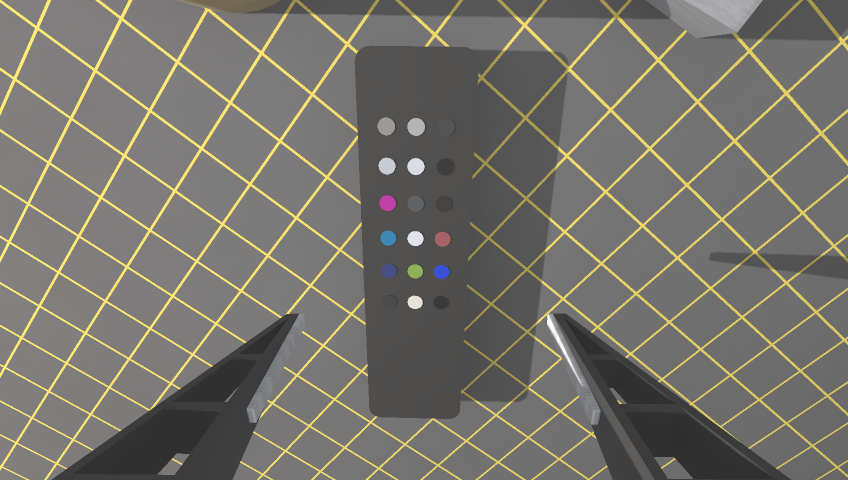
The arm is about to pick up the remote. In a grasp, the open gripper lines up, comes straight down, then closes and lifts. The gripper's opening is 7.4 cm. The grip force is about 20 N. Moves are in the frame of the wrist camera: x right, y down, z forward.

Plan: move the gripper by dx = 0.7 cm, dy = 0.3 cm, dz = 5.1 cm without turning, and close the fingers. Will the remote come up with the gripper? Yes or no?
No

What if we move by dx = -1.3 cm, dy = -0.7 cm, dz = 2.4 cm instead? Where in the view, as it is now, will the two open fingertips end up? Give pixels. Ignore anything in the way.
(286, 287) and (491, 287)

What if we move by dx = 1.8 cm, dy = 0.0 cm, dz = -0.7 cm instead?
(360, 323) and (615, 323)
